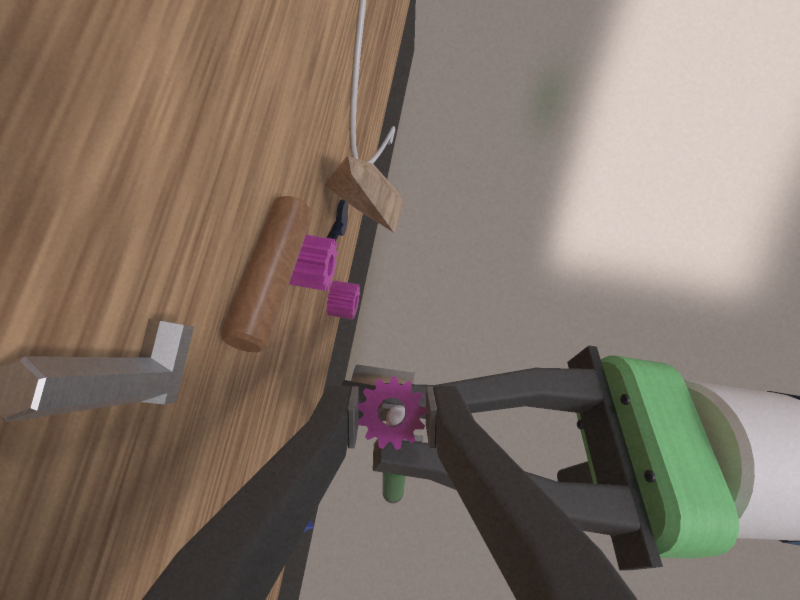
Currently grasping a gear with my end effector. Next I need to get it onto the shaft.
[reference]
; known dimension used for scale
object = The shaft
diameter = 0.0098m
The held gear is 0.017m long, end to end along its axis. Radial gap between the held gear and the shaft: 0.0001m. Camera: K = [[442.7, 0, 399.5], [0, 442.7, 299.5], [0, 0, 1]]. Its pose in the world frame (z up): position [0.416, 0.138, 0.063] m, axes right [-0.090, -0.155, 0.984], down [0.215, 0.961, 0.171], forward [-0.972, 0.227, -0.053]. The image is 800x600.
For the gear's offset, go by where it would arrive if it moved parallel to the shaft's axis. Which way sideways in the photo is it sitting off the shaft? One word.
left

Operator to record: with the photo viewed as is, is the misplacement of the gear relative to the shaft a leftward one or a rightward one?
Leftward

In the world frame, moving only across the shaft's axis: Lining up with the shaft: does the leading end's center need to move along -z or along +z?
+z

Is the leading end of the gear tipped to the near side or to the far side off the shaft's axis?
Far side

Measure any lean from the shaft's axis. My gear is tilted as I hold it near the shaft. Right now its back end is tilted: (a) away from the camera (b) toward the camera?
b

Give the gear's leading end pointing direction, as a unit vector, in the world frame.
[-0.89, 0.45, -0.03]

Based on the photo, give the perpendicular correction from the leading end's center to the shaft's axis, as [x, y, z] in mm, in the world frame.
[-0.8, -0.8, 2.6]

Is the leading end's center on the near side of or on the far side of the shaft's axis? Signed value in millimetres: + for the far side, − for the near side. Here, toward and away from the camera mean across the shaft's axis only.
-1

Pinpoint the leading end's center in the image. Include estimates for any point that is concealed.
(391, 411)

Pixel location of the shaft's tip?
(398, 416)

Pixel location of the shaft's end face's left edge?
(389, 416)

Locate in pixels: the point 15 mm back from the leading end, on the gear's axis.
(391, 412)

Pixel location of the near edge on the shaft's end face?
(398, 426)

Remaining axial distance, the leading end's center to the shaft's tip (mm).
7 mm

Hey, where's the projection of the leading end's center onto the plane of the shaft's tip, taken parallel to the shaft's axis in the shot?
(391, 418)

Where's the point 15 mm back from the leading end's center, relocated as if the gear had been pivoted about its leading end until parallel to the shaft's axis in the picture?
(392, 395)
